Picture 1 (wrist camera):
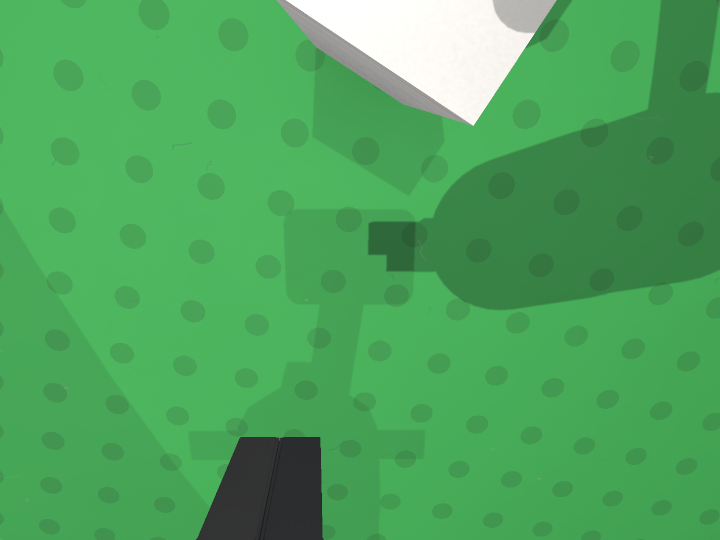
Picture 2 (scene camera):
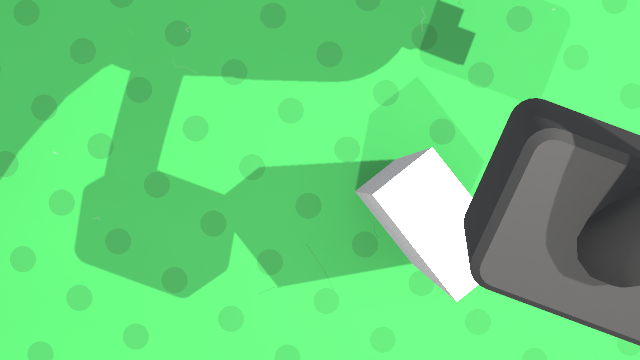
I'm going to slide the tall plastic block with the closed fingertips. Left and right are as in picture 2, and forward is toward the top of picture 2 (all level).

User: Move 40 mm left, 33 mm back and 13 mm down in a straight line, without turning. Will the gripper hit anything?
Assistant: No
